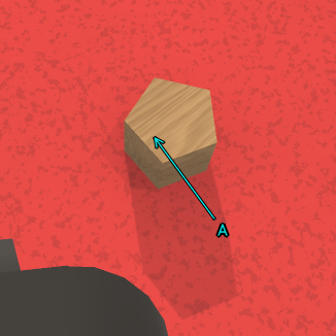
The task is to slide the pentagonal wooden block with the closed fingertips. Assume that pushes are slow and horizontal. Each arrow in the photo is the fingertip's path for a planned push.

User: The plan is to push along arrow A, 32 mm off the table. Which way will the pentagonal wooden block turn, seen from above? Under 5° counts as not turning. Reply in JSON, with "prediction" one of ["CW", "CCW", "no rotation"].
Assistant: {"prediction": "CW"}
